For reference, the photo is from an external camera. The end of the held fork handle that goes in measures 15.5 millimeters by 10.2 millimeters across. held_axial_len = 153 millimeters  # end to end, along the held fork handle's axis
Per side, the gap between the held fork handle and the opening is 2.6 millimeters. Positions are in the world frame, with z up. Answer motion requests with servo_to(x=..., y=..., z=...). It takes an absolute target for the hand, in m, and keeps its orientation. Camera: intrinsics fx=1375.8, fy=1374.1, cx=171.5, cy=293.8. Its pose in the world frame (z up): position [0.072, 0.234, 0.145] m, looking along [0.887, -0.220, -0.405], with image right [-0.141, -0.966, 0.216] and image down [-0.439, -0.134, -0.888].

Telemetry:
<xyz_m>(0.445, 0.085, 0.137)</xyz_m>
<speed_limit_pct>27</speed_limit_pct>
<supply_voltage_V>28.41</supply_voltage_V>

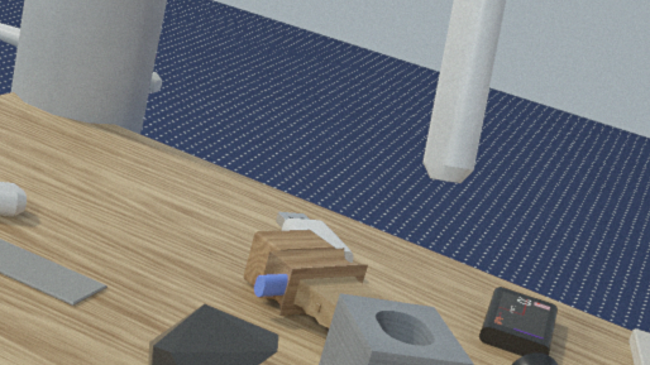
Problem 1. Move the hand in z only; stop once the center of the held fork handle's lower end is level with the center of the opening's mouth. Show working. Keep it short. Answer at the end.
Now at (0.445, 0.085, 0.137)
Move by (0.000, 0.000, -0.041)
x: 0.445 + 0.000 = 0.445
y: 0.085 + 0.000 = 0.085
z: 0.137 - 0.041 = 0.096
=> servo_to(x=0.445, y=0.085, z=0.096)
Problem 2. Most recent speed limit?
27%
